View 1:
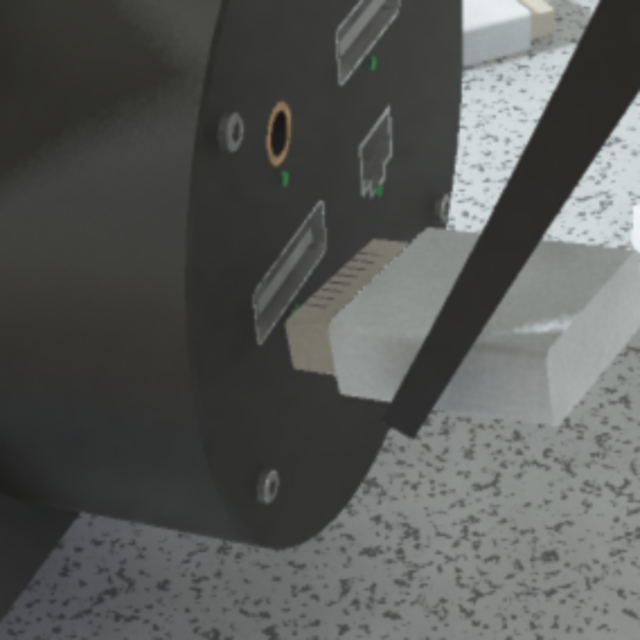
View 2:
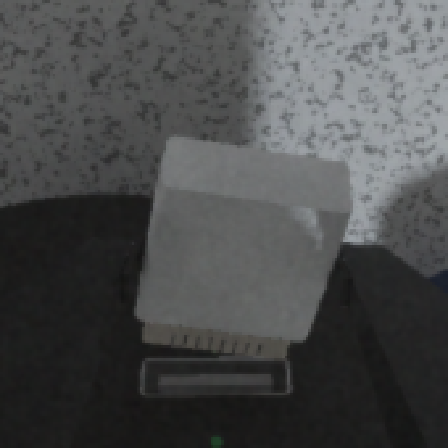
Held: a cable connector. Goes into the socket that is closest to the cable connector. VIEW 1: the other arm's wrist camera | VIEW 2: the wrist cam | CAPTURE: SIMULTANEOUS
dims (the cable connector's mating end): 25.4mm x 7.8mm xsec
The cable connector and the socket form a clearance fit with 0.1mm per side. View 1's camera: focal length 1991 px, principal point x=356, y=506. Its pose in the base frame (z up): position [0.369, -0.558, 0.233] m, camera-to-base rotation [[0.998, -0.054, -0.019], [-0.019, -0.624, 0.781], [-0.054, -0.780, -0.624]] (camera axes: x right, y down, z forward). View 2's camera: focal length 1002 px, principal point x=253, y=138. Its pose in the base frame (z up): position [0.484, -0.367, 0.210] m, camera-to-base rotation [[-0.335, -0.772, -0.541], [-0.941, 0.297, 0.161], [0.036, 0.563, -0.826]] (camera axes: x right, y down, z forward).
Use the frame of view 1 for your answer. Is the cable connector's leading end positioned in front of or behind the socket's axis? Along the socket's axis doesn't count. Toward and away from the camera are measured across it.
behind
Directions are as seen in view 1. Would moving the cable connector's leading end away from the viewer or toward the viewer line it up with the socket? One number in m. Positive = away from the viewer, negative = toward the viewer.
-0.003
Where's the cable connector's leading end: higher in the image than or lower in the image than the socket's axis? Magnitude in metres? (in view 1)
lower, 0.003 m
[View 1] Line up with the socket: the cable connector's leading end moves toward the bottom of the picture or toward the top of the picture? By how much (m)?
up, 0.003 m
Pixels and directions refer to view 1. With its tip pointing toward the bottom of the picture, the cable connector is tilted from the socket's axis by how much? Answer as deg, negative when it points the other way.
1
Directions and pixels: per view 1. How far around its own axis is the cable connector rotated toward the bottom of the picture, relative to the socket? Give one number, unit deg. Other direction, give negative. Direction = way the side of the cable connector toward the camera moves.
-2
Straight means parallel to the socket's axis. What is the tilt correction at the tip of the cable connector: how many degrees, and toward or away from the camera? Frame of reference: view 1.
12° toward the camera
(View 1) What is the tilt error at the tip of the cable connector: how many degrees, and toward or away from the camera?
12° away from the camera
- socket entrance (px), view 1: x=290, y=270
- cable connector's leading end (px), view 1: x=334, y=302
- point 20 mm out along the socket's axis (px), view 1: x=425, y=290
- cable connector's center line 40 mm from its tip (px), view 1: x=593, y=335
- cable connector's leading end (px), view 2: x=214, y=334
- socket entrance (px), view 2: x=215, y=376
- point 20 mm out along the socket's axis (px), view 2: x=216, y=294
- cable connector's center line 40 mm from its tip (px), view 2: x=258, y=176
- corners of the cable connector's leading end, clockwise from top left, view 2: x=146, y=307, x=284, y=326, x=284, y=361, x=142, y=342
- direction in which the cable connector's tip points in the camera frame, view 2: [-0.19, 0.73, 0.66]
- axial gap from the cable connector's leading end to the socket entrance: 0.006 m
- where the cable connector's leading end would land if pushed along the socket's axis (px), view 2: x=214, y=358
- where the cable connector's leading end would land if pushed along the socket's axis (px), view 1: x=293, y=296
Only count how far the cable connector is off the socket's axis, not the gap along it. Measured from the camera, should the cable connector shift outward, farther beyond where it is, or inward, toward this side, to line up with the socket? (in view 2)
Inward
